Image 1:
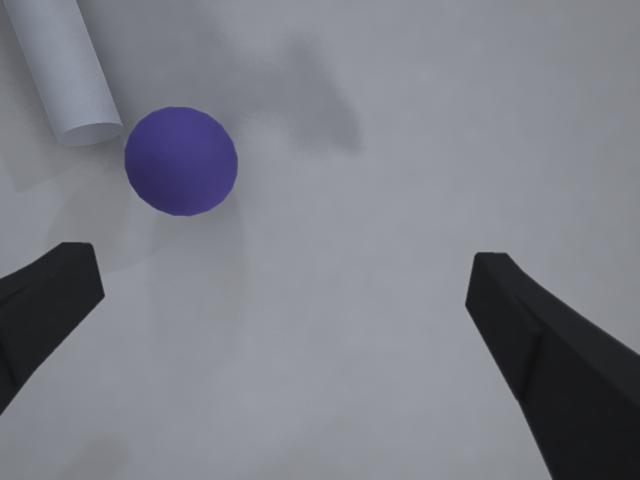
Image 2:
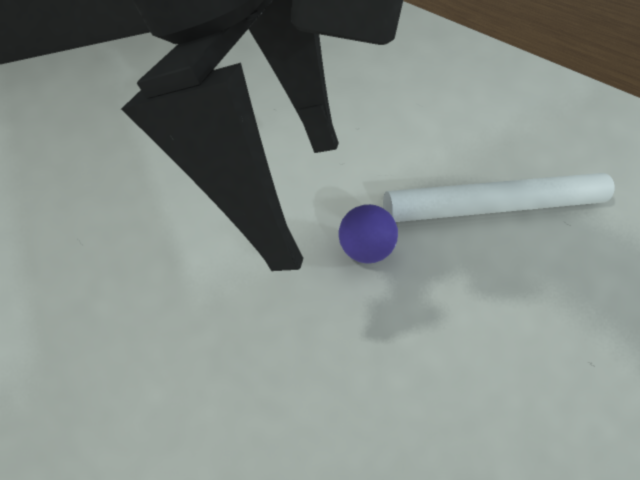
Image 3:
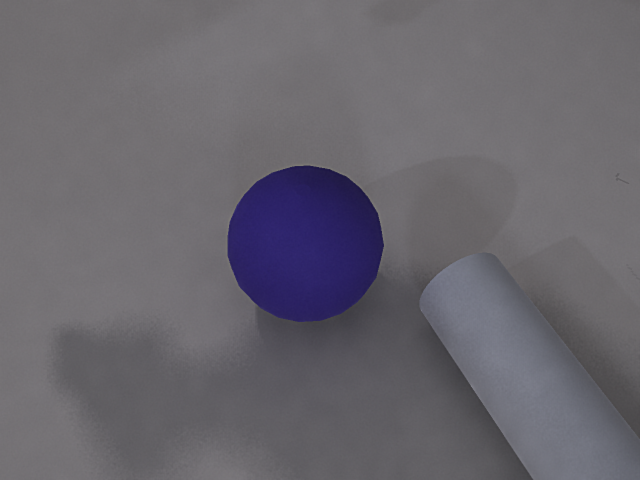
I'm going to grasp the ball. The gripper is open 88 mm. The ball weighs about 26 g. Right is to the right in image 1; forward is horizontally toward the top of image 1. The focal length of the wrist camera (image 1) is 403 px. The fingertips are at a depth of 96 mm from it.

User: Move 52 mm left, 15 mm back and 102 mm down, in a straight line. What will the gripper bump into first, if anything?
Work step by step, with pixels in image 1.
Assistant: Path of the gripper's tip: (283, 275) to (200, 271)
Height above the table: 92 mm to -10 mm
After 103 mm, a finger hits the table at (100, 282).
Answer: The table
